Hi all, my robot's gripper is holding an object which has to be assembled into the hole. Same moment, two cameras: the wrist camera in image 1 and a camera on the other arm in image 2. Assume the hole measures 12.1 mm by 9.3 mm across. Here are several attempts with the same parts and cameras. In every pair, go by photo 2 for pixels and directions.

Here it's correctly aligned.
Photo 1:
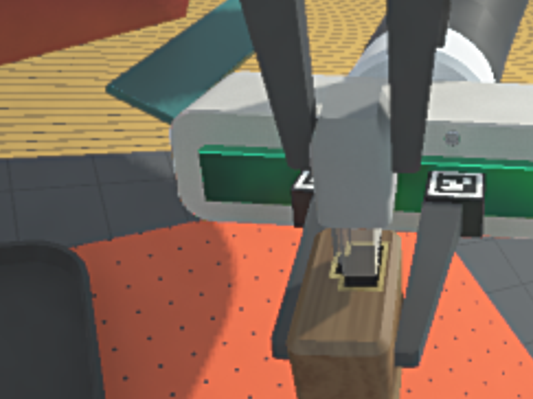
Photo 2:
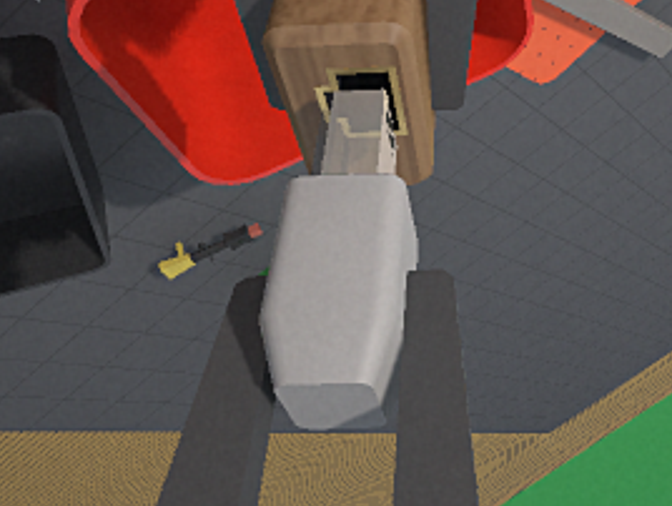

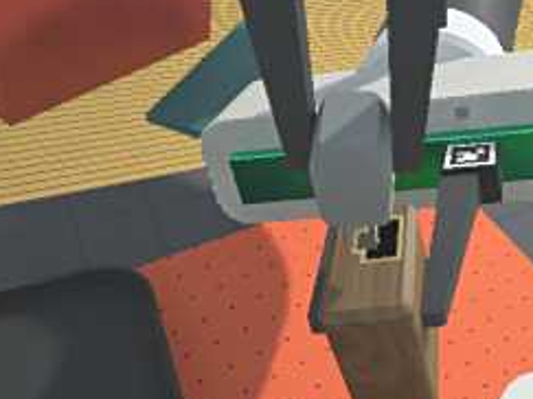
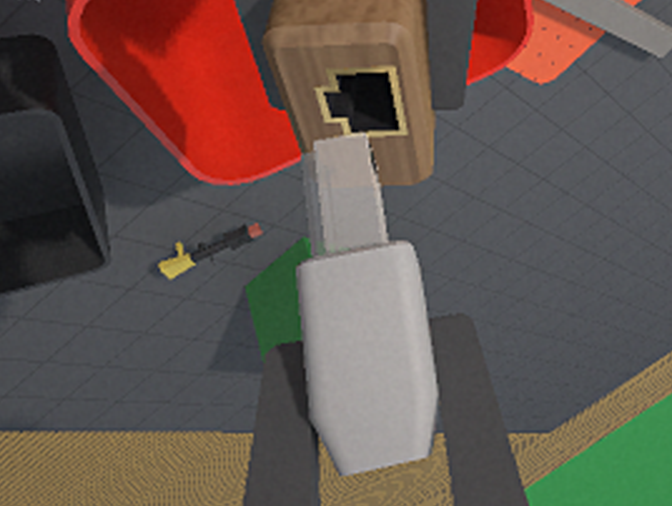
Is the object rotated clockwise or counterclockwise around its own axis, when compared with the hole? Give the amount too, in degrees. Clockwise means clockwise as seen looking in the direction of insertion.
Clockwise, 1.5°

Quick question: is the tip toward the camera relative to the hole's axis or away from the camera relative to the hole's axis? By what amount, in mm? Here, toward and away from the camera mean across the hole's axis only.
Away, 2.5 mm

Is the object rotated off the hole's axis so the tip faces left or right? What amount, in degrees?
Left, 14.1°

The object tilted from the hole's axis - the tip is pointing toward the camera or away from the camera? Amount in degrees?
Toward, 16.1°
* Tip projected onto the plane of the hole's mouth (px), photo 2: [351, 113]

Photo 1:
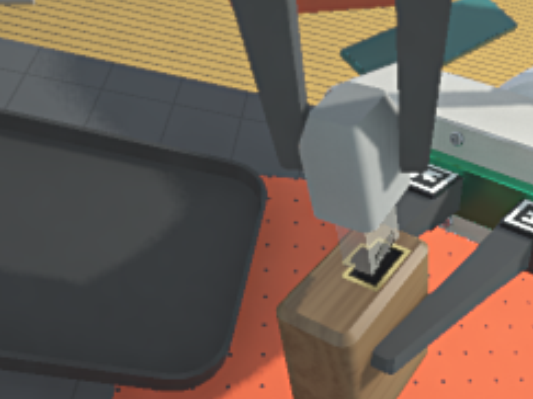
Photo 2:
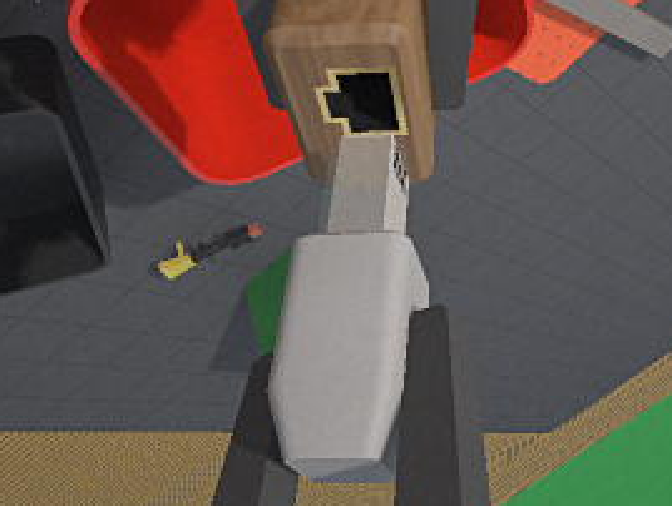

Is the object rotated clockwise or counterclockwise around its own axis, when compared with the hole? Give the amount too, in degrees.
Counterclockwise, 3.5°

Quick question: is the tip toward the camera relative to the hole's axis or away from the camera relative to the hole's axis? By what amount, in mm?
Away, 2.8 mm

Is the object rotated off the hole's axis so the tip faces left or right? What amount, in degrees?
Right, 0.2°

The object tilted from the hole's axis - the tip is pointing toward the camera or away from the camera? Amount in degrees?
Toward, 4.9°
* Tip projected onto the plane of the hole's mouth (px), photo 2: [380, 117]
